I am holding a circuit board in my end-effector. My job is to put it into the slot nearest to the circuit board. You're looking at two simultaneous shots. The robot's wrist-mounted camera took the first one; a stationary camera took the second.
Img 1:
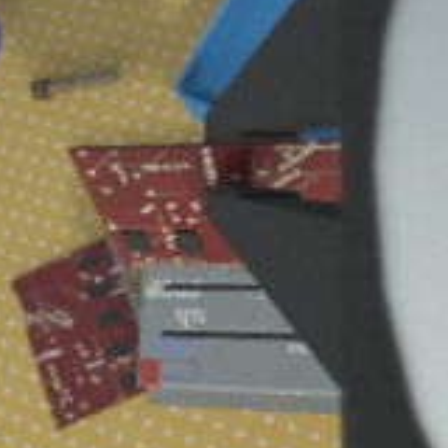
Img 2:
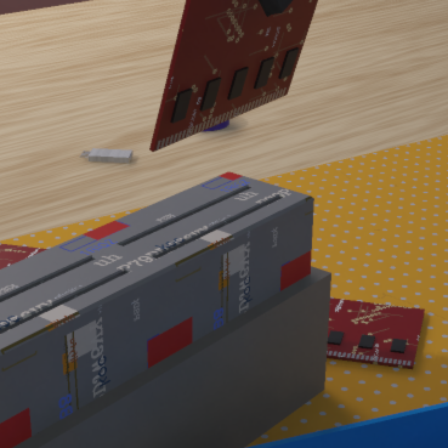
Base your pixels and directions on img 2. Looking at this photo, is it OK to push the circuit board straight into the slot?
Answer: No. Swing the circuit board's rear end 14° left and 14° farther from the camera, pivoting on its leading end. Then guide it straight in.
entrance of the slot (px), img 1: [272, 286]
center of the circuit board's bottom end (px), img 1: [252, 267]
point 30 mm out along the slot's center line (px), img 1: [256, 271]
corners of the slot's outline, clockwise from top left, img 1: [166, 282], [387, 283], [387, 290], [165, 289]
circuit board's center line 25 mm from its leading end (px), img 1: [239, 217]
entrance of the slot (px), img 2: [222, 223]
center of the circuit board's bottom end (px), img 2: [222, 120]
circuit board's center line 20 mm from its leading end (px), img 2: [237, 69]
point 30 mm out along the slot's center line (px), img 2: [223, 142]
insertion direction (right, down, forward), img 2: [-0.03, 0.88, 0.48]
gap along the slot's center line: 37.4 mm
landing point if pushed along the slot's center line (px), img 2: [221, 223]
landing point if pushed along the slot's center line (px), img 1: [272, 287]
